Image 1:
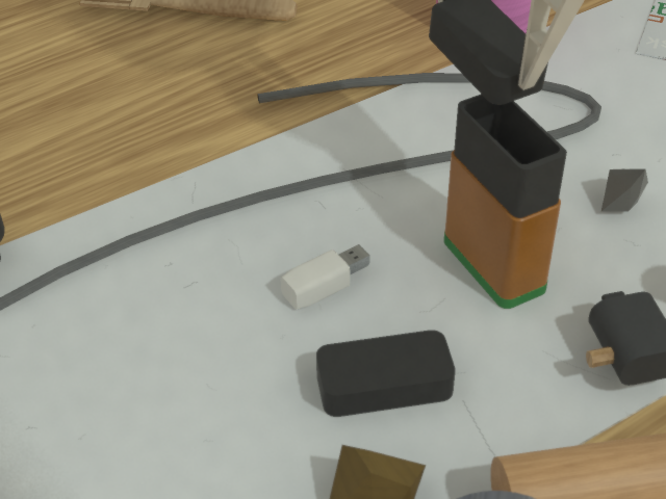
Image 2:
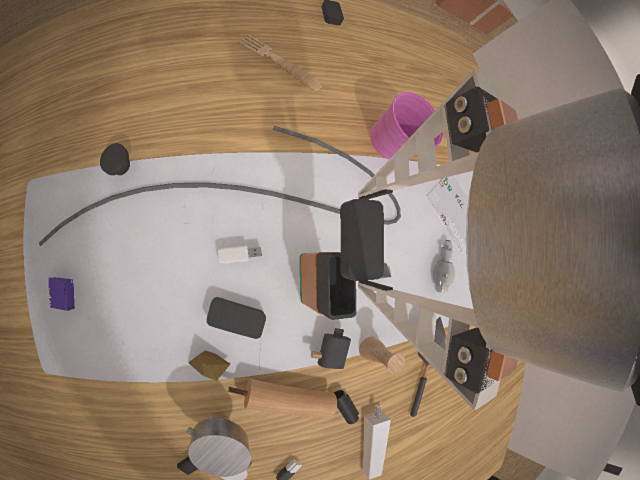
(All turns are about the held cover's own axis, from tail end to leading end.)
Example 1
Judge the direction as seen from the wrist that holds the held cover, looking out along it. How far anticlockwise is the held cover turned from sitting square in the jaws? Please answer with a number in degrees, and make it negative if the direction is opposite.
+0.3
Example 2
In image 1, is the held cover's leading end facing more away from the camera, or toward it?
away
